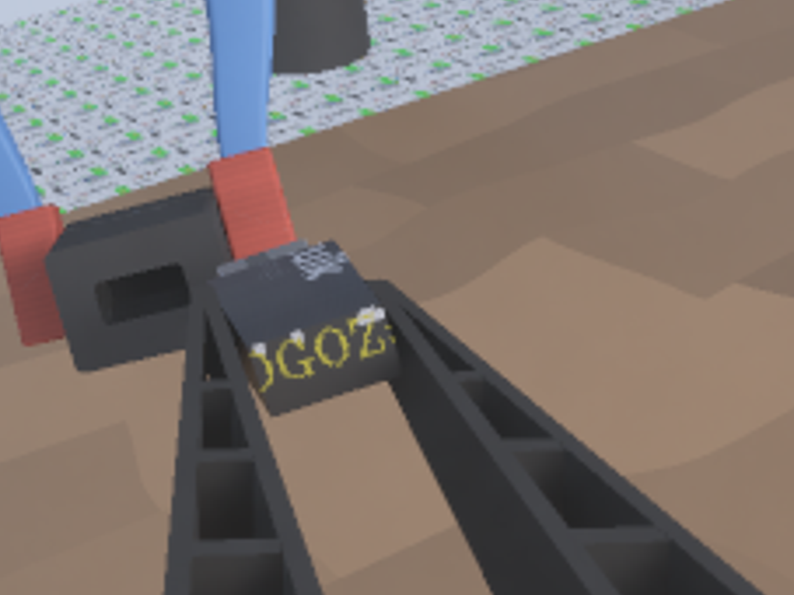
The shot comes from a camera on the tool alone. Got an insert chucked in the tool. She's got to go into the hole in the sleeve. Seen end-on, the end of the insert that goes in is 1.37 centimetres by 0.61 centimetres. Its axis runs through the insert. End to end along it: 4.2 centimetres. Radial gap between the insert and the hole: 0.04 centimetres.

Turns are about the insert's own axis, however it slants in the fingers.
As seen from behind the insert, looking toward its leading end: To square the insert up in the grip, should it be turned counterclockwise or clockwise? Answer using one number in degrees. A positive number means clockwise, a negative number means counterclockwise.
16
